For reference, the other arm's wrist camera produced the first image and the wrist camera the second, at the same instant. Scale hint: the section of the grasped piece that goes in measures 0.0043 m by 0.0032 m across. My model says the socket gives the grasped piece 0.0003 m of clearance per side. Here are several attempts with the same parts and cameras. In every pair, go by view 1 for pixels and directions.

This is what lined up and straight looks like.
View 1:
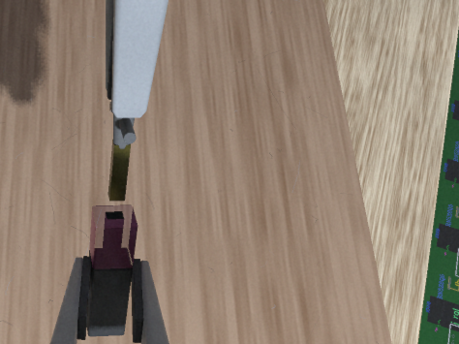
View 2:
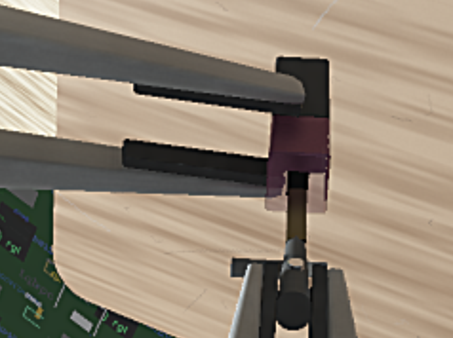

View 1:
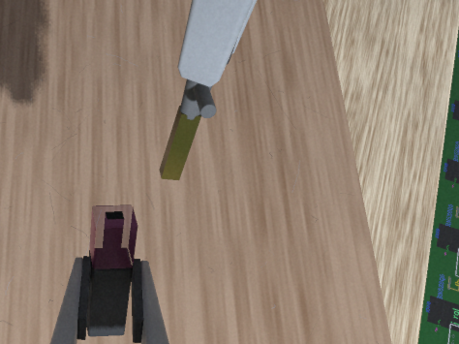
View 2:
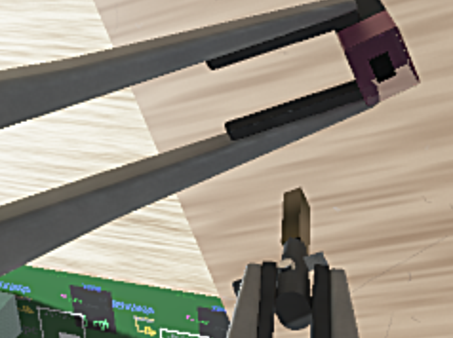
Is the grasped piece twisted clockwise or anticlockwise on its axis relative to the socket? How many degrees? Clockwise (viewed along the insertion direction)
2 degrees clockwise

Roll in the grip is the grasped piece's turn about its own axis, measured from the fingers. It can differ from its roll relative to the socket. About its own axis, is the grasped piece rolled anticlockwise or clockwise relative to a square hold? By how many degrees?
26 degrees anticlockwise

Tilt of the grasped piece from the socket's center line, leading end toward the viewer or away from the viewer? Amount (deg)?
6 degrees away
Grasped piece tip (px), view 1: (169, 175)
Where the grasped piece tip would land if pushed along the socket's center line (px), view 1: (154, 264)
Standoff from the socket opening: 26.5 mm
